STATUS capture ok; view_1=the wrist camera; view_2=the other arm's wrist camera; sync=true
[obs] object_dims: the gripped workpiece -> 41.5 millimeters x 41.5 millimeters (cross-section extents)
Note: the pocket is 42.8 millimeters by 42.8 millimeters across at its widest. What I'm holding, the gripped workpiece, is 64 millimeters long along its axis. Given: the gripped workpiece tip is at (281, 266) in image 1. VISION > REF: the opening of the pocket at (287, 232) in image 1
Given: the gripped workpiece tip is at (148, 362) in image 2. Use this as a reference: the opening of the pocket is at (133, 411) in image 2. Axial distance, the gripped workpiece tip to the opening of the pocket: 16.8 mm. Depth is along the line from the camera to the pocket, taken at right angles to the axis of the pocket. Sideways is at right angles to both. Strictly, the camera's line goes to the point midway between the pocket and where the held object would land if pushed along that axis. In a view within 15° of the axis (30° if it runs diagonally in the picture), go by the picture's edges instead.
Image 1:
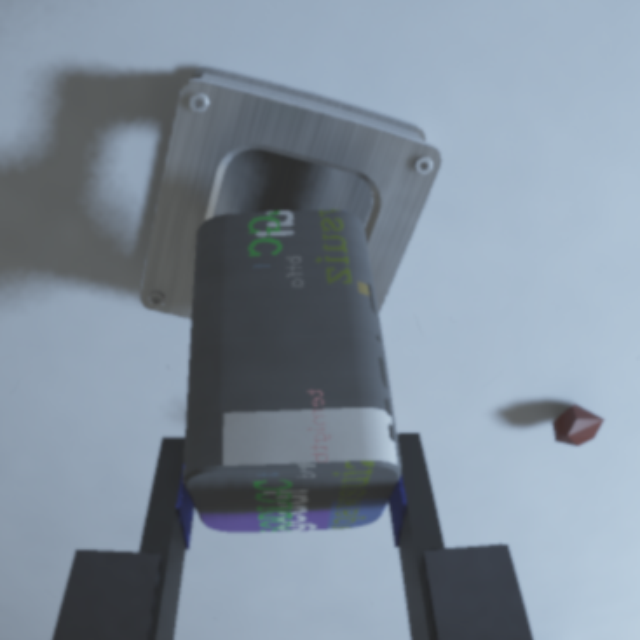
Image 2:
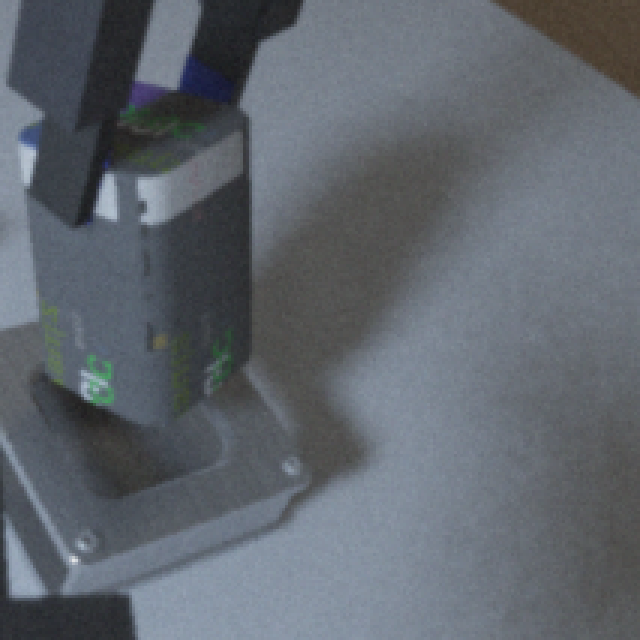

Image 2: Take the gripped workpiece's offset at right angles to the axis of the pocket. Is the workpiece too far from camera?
Yes
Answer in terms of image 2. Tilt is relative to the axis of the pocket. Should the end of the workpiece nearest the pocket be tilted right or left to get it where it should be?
left
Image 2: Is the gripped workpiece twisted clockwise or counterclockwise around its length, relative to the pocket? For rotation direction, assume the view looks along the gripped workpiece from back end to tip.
Counterclockwise
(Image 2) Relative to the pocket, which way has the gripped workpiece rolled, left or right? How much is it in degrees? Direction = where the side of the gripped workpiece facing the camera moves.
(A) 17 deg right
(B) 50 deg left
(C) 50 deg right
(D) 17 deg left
A
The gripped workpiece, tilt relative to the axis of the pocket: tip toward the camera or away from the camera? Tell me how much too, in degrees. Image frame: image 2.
Toward, 8 deg
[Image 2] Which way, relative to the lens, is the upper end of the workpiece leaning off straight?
Away from the lens
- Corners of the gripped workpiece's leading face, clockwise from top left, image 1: (195, 215), (363, 208), (351, 309), (213, 315)
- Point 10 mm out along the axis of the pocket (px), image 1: (287, 247)
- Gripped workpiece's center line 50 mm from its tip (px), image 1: (289, 442)
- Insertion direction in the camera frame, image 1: [0.04, -0.59, 0.80]
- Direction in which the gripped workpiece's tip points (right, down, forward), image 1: [-0.01, -0.84, 0.54]
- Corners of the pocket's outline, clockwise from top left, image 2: (24, 371), (160, 333), (241, 451), (100, 501)
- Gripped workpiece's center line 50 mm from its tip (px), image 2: (138, 181)
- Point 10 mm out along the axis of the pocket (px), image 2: (143, 387)
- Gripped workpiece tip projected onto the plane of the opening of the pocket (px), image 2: (131, 403)
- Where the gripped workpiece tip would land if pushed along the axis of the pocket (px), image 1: (281, 238)
